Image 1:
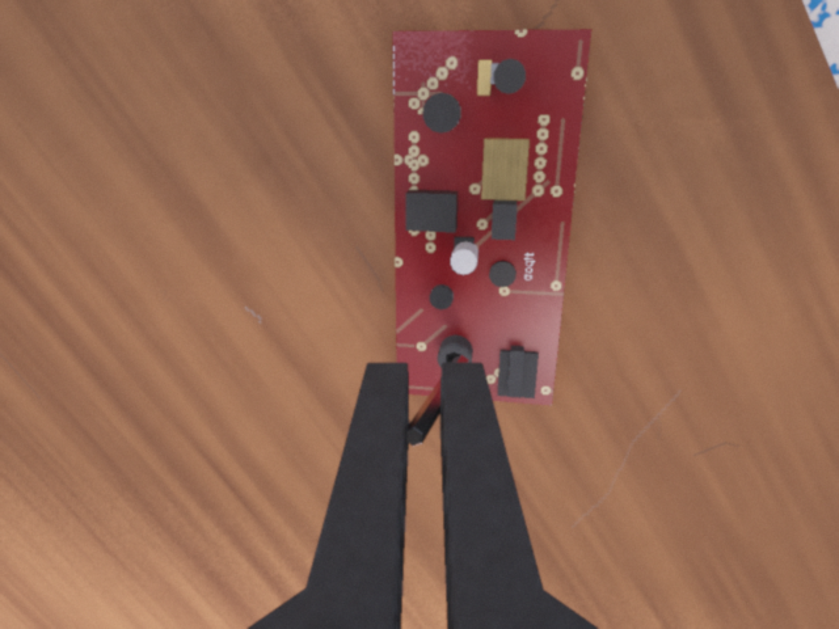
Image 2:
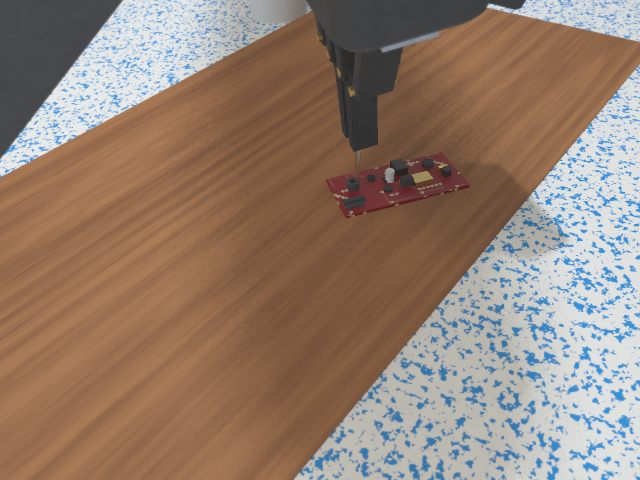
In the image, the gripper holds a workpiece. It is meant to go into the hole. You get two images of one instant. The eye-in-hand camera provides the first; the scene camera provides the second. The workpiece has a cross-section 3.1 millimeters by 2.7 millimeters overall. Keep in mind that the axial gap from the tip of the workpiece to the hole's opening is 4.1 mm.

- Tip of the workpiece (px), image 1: (461, 362)
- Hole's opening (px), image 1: (454, 360)
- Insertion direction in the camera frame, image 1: [0.15, -0.36, 0.92]
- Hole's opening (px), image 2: (352, 180)
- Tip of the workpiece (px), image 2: (356, 176)
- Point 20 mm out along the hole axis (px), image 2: (352, 150)
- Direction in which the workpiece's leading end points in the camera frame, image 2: [-0.01, 0.83, 0.55]
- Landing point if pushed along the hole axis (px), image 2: (356, 182)
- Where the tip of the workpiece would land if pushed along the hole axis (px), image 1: (463, 353)

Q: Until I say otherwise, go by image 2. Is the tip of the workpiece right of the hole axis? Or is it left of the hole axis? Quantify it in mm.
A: Right, 2 mm

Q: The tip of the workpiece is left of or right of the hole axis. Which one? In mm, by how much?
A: Right, 2 mm

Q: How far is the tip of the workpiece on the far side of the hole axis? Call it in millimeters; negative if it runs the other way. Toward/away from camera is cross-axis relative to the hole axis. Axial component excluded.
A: -1

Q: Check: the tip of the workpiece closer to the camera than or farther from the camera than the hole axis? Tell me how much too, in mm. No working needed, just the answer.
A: Closer, 1 mm

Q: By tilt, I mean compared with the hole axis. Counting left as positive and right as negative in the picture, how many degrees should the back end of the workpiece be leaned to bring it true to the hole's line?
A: 3°

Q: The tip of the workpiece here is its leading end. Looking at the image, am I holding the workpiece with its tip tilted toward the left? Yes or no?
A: Yes

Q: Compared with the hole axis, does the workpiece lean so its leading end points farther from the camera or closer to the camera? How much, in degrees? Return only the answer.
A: Closer, 10°

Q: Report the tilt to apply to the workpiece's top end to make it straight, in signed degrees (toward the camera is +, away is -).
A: +10°

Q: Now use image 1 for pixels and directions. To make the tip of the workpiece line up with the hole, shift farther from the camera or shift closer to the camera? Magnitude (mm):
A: Farther, 2 mm
